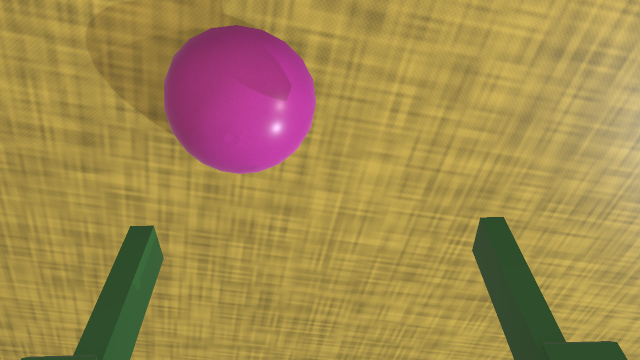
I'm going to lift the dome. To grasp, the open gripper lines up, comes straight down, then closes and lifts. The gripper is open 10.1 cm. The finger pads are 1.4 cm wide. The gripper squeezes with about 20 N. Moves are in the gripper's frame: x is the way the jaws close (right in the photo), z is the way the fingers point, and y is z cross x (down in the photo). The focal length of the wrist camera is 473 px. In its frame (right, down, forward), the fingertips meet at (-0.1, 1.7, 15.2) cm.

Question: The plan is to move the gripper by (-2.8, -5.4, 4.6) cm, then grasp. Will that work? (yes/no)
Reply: no

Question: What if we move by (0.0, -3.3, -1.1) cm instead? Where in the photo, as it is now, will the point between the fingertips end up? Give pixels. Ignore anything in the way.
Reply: (316, 170)

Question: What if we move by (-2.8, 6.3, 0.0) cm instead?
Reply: (250, 350)

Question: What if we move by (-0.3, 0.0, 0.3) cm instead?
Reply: (308, 228)

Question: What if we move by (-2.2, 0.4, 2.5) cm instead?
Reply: (257, 196)

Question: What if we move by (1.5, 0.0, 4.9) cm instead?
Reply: (352, 149)

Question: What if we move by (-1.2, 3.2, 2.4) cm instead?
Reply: (288, 251)
